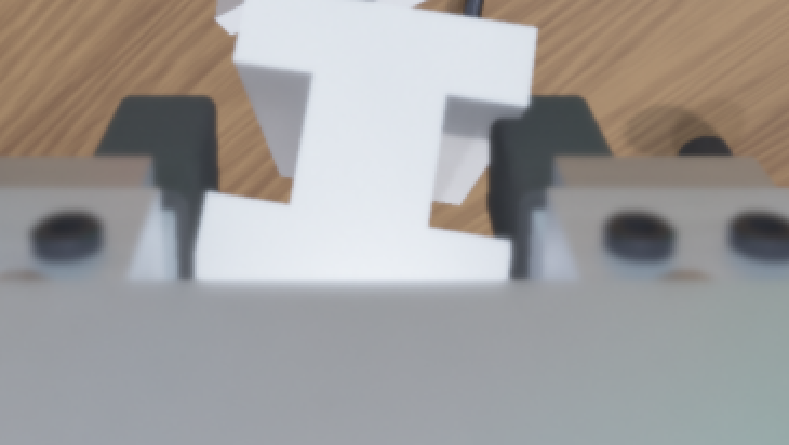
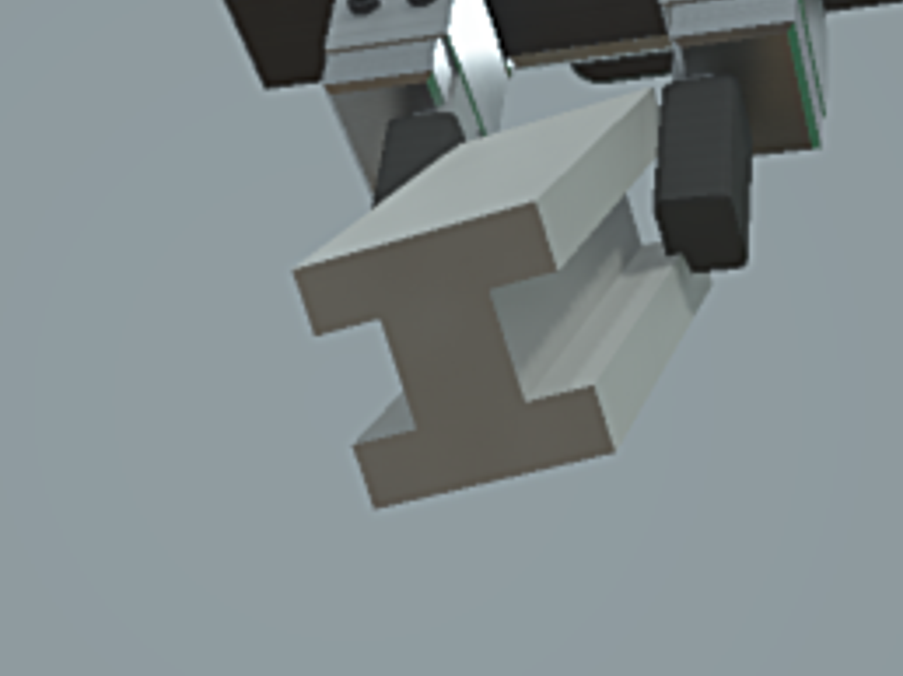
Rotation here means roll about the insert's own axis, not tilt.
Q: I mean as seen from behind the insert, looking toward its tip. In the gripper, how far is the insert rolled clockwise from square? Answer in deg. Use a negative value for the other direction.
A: 9
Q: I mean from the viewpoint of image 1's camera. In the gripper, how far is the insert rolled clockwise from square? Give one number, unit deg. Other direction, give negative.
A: 9
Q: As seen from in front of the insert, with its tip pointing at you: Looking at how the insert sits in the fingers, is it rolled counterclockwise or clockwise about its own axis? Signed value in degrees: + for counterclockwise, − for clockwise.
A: 9
